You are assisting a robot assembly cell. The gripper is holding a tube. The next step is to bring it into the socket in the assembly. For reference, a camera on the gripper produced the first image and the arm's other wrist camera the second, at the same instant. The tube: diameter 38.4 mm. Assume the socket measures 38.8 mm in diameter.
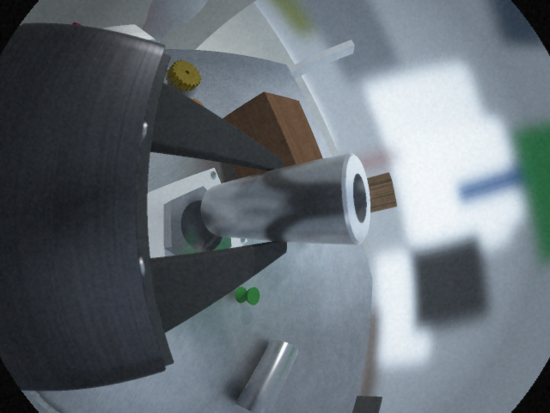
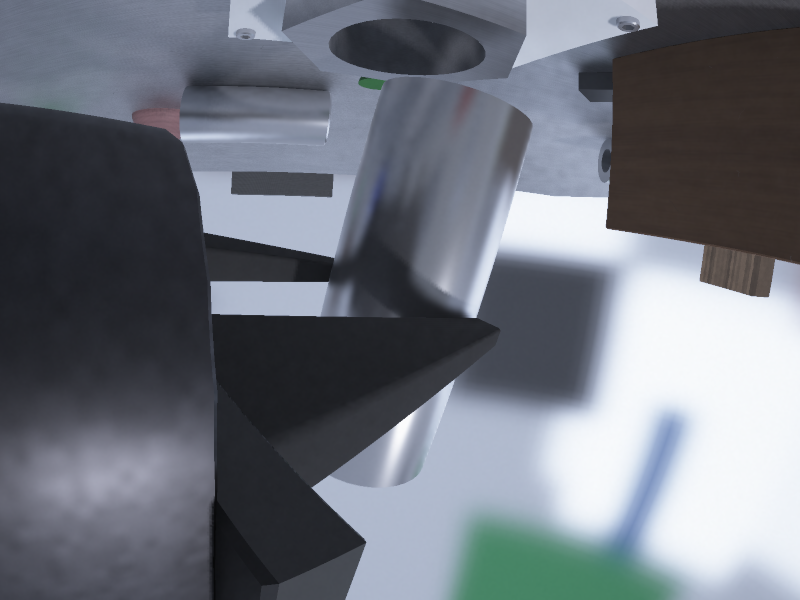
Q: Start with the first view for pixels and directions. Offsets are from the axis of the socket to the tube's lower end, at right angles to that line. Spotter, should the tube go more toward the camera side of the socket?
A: Yes
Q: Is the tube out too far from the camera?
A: Yes
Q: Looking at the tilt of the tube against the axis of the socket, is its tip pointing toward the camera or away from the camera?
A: Away
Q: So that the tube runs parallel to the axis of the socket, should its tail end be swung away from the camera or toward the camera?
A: Away
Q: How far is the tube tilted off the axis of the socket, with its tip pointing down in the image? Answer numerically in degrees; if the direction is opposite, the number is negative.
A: -7
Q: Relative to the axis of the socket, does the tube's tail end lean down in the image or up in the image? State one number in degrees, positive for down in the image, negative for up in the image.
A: 7
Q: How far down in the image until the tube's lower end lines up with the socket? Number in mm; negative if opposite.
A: 7
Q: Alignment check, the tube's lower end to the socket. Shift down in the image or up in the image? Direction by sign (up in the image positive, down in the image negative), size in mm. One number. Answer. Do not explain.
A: -7
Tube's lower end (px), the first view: [223, 210]
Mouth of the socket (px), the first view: [203, 225]
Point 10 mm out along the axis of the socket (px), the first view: [211, 223]
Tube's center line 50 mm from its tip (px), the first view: [275, 205]
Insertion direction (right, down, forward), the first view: [-0.82, 0.22, 0.53]
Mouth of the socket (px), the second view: [406, 51]
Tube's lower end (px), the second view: [457, 107]
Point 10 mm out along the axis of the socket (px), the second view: [404, 87]
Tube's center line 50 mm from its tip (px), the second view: [402, 297]
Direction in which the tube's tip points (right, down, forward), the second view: [0.27, -0.94, -0.22]
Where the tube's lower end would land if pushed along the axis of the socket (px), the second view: [460, 57]
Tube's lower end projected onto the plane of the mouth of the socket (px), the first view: [212, 213]
